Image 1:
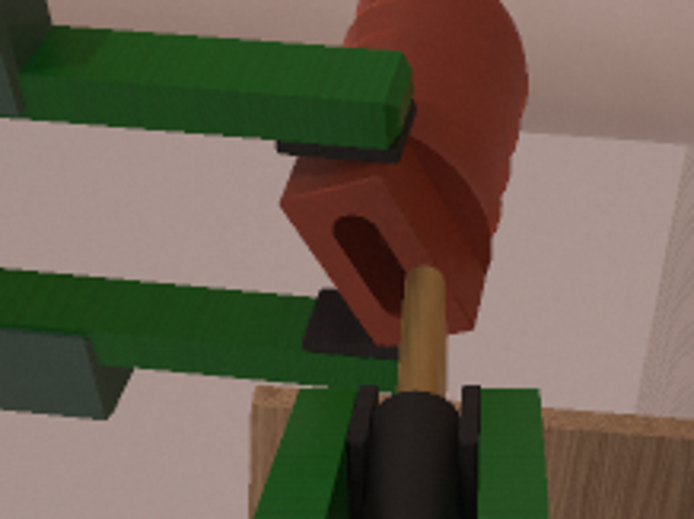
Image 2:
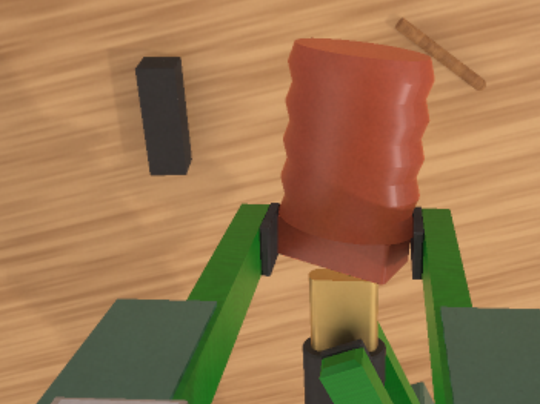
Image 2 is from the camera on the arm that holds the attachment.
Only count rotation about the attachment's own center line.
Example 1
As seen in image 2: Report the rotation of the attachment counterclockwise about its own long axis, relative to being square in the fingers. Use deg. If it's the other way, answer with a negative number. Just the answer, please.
-23

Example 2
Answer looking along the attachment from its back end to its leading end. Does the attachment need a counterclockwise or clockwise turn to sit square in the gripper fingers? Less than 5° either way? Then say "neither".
Counterclockwise

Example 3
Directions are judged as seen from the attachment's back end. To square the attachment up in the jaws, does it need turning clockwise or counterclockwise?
Counterclockwise
